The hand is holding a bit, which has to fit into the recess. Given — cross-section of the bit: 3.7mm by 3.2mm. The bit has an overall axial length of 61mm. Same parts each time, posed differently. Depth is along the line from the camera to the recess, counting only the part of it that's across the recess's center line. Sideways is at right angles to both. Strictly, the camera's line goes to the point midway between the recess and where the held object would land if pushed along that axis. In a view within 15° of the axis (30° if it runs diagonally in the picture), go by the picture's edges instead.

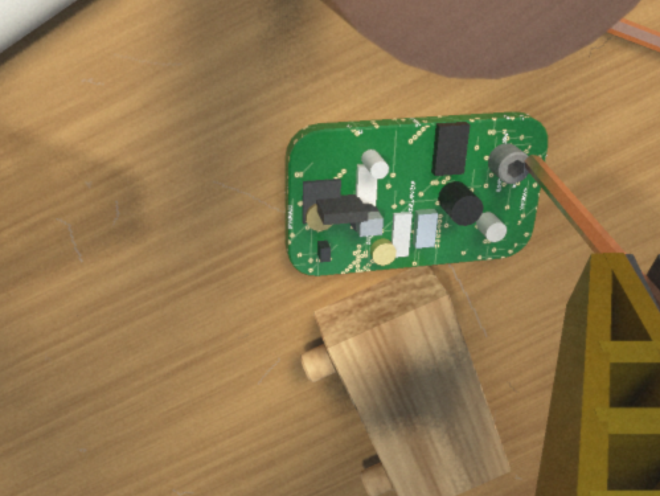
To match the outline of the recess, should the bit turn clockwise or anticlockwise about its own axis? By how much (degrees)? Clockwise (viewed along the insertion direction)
clockwise, 16°
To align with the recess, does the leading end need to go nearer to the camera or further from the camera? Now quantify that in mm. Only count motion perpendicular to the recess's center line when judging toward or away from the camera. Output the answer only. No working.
nearer, 1.6 mm
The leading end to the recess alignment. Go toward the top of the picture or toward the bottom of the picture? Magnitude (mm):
down, 3.1 mm
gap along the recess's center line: 0.4 mm

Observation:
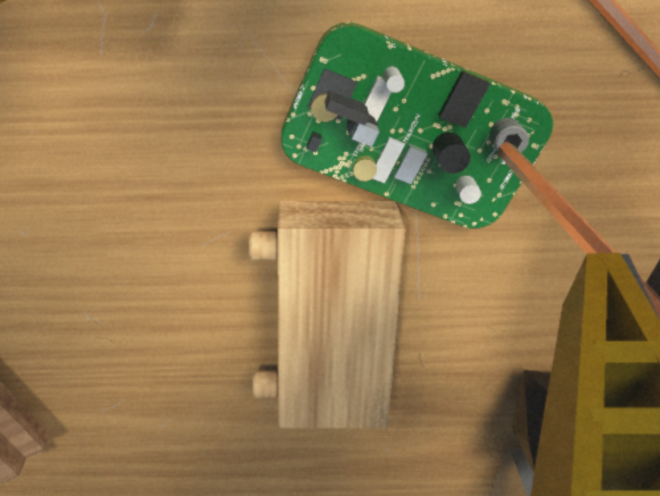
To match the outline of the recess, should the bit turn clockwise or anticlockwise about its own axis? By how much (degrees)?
clockwise, 22°
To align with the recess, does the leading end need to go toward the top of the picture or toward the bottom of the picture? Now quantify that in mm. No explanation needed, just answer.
down, 2.5 mm
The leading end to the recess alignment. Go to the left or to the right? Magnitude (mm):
right, 4.9 mm
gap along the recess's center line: 10.2 mm

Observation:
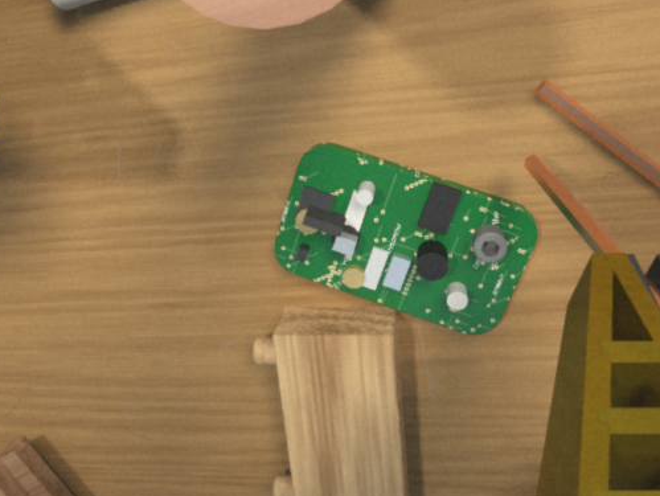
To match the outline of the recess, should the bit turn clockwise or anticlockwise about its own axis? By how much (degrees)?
clockwise, 15°
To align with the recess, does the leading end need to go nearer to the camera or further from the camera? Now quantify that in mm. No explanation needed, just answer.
further, 17.5 mm
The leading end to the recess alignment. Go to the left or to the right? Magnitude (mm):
left, 13.4 mm
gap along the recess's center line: 2.4 mm

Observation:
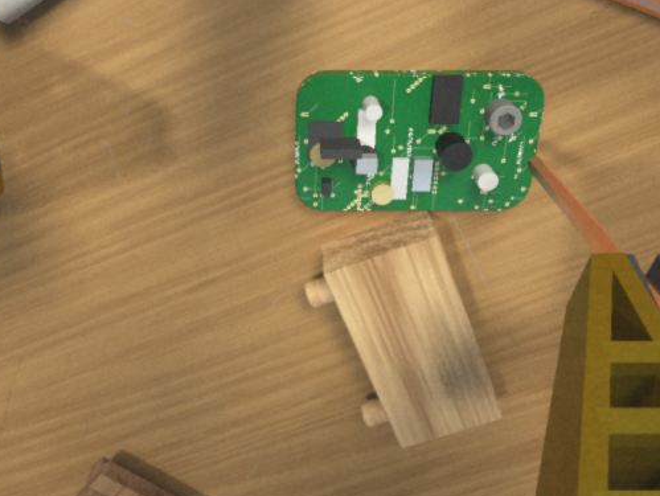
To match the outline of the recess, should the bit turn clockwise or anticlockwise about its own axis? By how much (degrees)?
anticlockwise, 3°
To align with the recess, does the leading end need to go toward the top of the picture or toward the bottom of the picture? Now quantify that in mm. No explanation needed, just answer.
up, 4.1 mm
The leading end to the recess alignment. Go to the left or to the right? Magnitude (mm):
left, 2.2 mm
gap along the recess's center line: 14.3 mm

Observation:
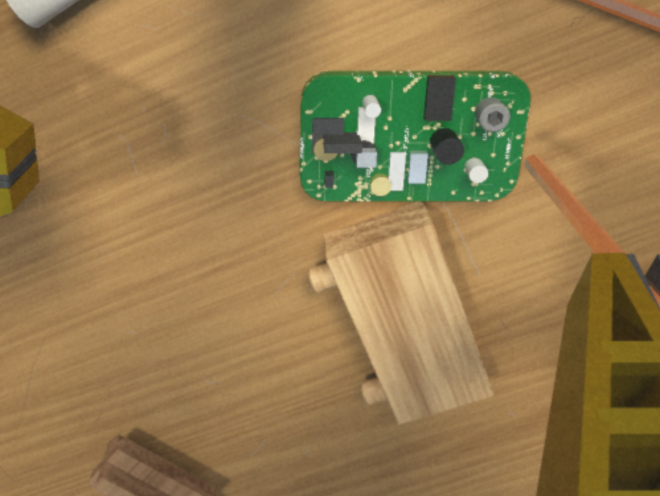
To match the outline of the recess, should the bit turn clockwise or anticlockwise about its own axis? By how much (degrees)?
0°
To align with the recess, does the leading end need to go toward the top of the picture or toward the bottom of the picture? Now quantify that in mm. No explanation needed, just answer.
0.0 mm
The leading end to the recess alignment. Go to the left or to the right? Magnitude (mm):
0.0 mm
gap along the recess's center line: 26.9 mm
